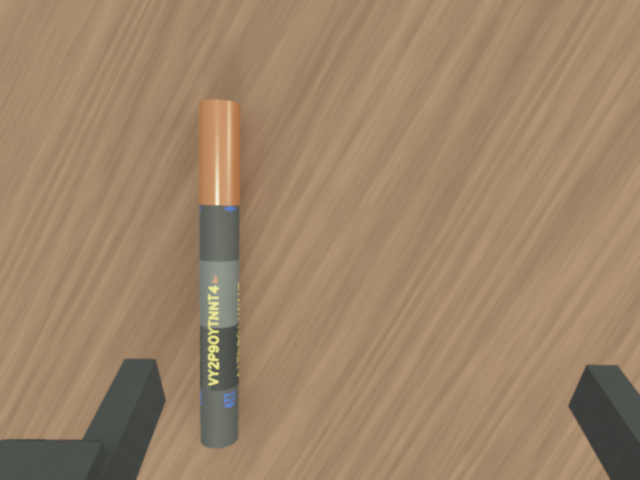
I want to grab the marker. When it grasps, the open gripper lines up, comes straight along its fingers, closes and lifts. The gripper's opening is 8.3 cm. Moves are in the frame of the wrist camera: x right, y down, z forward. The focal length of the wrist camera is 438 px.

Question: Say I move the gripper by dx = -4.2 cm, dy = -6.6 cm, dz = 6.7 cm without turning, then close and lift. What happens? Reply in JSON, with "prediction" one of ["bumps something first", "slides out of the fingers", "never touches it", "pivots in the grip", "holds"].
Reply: {"prediction": "never touches it"}

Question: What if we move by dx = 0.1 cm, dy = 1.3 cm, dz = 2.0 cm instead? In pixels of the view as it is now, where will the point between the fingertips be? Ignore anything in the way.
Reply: [364, 403]

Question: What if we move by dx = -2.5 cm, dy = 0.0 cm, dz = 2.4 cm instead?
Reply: [259, 347]

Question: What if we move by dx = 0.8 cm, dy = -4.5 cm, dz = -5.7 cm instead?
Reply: [572, 1]

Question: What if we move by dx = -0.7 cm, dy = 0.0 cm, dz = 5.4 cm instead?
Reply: [328, 325]

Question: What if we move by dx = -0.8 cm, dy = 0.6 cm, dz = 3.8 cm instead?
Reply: [327, 355]

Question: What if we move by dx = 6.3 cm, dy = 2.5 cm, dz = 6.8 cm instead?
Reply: [522, 387]

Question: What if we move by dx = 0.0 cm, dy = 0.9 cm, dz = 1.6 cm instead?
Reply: [360, 396]
